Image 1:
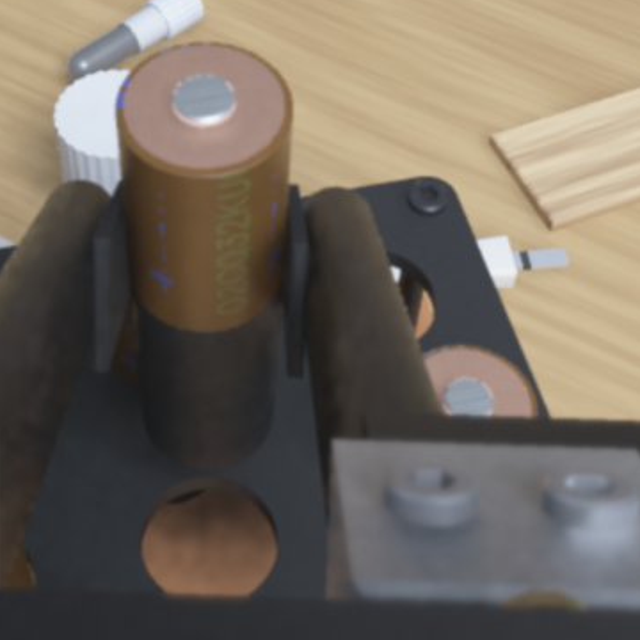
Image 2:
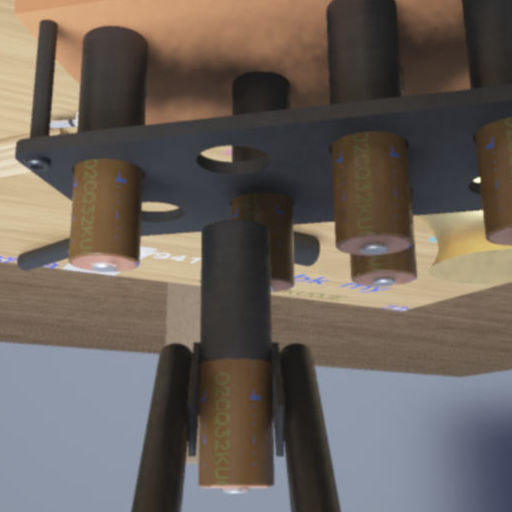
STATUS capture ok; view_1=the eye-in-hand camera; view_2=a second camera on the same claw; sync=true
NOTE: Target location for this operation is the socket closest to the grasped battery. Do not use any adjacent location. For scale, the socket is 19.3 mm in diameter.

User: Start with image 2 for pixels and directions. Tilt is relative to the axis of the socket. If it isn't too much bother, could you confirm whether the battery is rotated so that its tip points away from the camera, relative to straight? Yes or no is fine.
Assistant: Yes

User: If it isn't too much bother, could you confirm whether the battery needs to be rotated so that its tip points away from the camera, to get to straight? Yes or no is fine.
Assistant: No

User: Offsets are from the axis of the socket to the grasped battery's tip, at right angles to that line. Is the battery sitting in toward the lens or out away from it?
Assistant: out

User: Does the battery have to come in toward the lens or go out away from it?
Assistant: in
